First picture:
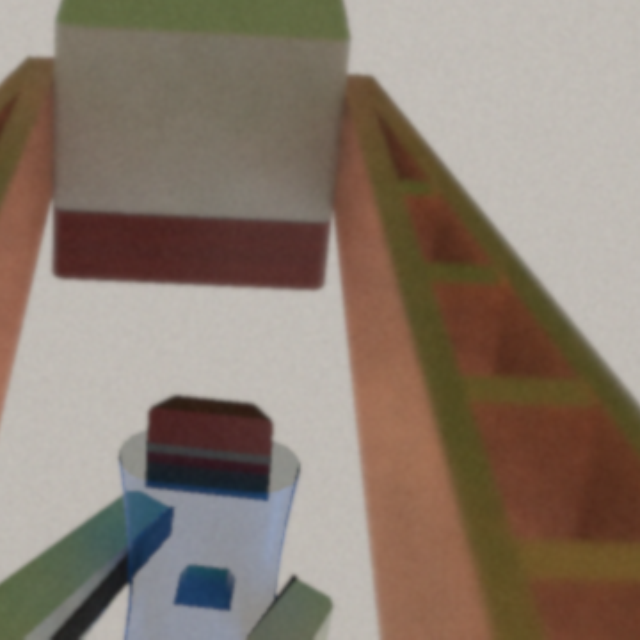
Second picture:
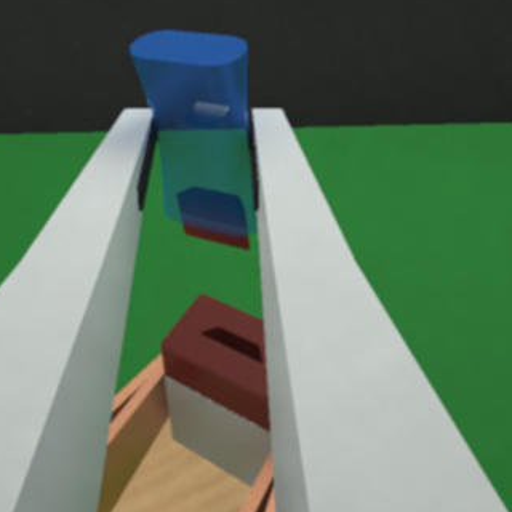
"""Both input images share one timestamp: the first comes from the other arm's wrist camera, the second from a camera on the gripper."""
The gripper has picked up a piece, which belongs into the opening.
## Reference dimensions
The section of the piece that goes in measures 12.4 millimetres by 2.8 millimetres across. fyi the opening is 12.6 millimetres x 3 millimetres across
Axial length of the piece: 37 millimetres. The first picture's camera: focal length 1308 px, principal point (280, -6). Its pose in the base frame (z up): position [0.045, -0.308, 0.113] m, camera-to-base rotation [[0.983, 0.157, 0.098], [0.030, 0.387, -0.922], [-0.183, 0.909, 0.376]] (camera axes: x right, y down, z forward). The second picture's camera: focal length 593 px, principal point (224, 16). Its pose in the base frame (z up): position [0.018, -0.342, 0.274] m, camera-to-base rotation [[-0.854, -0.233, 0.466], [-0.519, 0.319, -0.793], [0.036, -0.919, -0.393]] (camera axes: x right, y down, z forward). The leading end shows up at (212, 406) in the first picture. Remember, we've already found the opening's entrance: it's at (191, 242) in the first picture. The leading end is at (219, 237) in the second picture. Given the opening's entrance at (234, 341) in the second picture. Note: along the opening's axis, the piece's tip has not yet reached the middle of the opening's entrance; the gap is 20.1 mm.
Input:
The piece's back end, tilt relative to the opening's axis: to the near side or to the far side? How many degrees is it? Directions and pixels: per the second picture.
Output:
Near side, 5 deg

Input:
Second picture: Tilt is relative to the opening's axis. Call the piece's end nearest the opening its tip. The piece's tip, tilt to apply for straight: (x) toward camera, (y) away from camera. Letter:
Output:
x

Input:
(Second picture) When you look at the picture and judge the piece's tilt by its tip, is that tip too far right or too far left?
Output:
The tip is too far right.

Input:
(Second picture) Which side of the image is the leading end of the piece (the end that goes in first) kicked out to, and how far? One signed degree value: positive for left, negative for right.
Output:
-4°

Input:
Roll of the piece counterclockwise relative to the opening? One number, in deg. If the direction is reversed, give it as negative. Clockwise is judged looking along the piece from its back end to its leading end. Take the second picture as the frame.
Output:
7

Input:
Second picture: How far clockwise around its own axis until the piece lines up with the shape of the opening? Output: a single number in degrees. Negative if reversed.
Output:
7

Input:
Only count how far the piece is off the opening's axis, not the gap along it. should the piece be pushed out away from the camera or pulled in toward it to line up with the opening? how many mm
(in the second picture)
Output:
pulled in toward the camera, 3.4 mm

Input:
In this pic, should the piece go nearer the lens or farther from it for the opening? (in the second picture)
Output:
Nearer

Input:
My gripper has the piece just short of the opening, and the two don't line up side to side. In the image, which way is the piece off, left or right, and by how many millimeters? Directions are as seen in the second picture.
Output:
Left, 1.3 mm

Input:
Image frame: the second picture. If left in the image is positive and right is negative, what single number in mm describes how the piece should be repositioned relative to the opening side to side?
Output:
-1.3 mm
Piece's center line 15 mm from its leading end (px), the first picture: (205, 535)
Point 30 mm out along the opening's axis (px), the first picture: (176, 499)
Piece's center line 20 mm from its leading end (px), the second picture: (203, 142)
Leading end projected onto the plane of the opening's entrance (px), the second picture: (225, 326)
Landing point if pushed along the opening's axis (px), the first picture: (224, 231)
